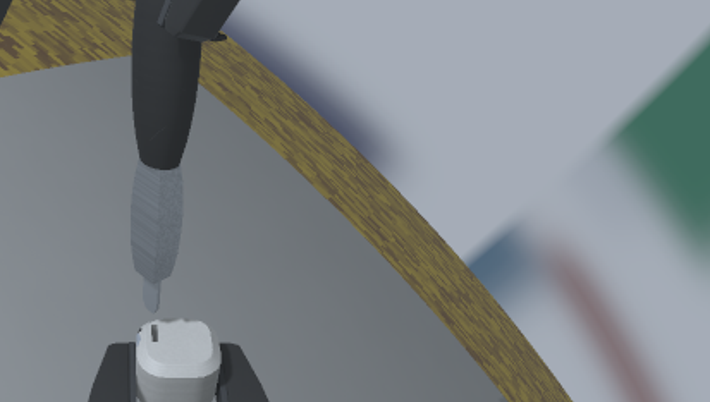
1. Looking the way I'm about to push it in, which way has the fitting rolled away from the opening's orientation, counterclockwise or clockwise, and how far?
Counterclockwise, 38°.

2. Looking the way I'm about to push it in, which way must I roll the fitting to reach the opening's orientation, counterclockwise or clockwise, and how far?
Clockwise, 38°.

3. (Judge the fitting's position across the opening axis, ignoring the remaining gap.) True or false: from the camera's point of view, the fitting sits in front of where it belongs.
False

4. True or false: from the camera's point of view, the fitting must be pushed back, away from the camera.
False

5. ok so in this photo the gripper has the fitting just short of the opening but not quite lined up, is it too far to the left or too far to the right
too far to the left

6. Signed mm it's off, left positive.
1.5 mm
